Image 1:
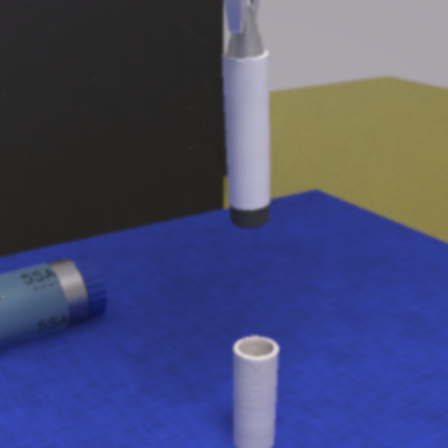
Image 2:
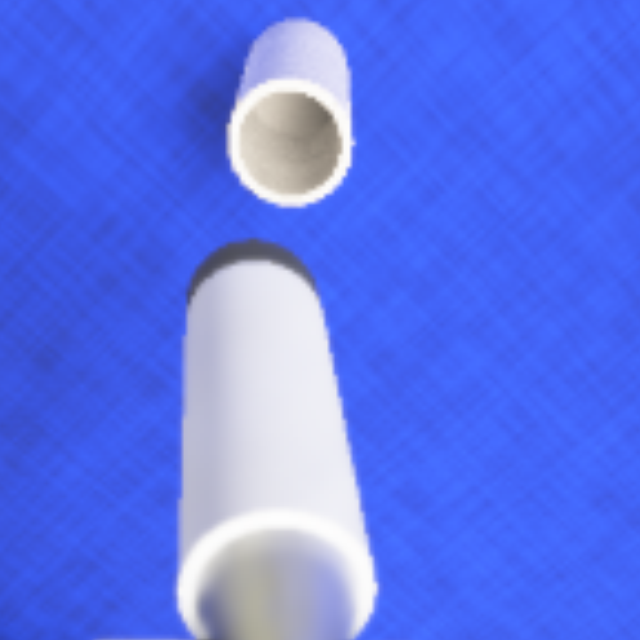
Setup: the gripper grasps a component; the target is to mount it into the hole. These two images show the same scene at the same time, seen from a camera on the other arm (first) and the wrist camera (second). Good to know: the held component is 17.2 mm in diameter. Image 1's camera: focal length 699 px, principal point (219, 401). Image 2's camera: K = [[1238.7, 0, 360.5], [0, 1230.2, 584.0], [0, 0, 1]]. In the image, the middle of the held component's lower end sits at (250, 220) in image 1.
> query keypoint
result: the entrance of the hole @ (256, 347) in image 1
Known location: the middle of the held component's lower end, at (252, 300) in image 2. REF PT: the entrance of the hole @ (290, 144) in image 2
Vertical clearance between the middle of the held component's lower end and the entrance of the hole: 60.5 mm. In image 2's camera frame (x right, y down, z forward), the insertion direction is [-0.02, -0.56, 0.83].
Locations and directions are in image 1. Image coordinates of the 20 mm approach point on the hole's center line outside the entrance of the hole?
(257, 309)
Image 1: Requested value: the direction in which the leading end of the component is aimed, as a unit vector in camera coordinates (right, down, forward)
[0.05, 0.78, 0.62]
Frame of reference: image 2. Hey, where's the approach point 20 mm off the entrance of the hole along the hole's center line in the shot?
(286, 177)
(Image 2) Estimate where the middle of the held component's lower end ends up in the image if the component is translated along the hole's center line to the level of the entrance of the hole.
(271, 171)
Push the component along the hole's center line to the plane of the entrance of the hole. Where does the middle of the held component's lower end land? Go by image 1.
(247, 342)
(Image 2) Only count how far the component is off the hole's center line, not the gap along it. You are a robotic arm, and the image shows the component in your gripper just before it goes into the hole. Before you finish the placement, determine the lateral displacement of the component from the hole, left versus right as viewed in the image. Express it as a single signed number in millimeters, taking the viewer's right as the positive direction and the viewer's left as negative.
-3 mm
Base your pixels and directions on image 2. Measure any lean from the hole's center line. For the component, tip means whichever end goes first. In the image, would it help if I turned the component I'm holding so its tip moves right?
Yes
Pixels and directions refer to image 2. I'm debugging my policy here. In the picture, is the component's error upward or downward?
Downward
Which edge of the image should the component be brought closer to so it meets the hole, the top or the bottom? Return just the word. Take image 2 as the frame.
top
